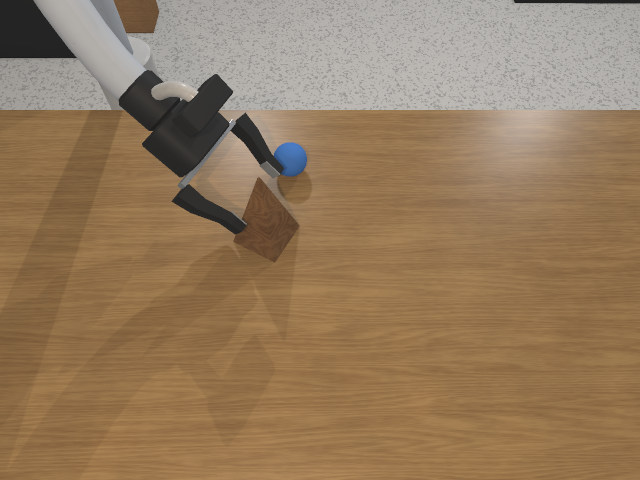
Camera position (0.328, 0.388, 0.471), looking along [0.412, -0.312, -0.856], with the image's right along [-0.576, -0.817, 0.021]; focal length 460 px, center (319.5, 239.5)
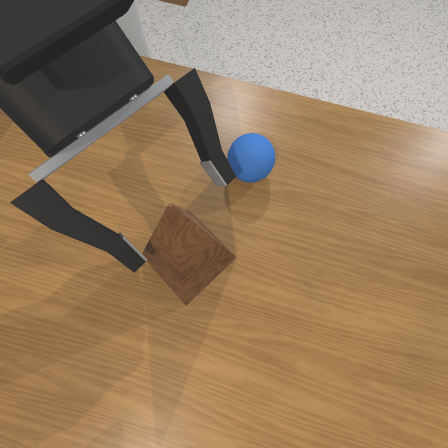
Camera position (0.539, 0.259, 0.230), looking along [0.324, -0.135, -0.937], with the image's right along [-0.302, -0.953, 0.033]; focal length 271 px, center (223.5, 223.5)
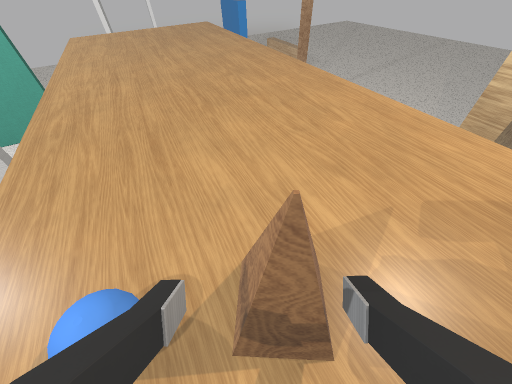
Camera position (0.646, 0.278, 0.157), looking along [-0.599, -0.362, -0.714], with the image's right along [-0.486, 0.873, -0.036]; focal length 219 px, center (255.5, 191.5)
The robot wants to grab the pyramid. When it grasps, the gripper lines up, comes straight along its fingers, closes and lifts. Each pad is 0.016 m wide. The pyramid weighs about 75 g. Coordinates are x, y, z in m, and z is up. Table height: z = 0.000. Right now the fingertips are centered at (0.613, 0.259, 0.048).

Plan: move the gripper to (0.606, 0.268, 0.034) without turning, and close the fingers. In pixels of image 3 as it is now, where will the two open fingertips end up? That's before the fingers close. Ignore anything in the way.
(214, 301) and (357, 298)

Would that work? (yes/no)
yes
